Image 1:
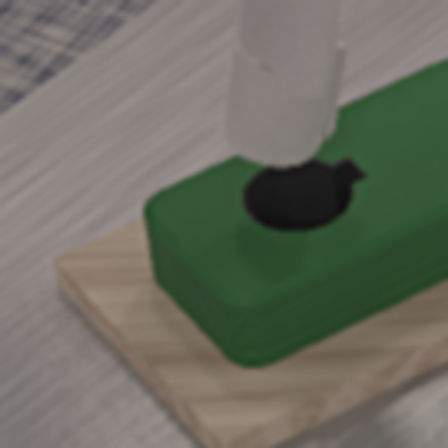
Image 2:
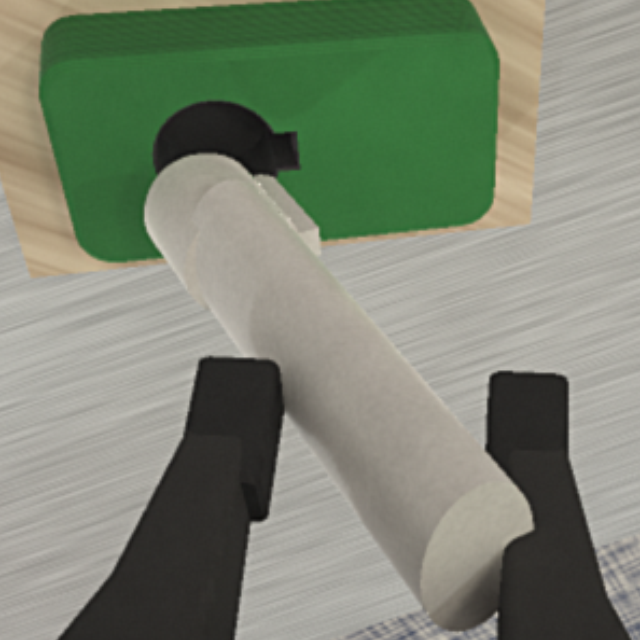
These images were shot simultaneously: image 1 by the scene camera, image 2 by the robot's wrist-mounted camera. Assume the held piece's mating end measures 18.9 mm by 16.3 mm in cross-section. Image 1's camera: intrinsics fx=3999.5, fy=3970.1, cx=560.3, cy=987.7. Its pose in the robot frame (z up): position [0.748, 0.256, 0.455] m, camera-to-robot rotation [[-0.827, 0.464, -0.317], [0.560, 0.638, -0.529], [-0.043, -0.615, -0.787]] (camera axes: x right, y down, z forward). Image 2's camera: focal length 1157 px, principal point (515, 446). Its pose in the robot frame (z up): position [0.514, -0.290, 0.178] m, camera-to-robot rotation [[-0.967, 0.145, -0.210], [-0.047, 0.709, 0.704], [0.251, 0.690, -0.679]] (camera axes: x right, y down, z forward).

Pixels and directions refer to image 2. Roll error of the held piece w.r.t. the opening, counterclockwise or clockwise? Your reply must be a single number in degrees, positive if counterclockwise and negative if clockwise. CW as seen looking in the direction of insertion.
-1

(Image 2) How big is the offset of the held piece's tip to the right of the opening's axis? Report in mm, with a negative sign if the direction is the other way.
-3.6

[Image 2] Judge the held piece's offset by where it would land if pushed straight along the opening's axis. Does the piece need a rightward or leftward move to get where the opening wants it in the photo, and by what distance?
Rightward, 3.6 mm
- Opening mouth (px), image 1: (297, 195)
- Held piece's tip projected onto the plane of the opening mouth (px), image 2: (192, 156)
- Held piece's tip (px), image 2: (197, 202)

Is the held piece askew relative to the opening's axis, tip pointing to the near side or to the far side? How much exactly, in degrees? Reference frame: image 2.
3° to the far side

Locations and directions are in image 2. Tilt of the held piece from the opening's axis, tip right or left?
Left
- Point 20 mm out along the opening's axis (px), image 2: (229, 234)
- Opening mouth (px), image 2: (218, 157)
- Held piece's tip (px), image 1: (269, 142)
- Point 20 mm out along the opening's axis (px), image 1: (286, 99)
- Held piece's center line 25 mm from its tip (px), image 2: (269, 293)
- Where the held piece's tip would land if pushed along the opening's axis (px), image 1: (277, 201)

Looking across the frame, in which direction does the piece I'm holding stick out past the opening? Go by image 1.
To the left.

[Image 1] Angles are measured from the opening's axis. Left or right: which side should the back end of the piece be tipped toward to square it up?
Left

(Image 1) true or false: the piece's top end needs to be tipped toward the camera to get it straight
true

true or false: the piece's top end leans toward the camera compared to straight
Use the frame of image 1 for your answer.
false
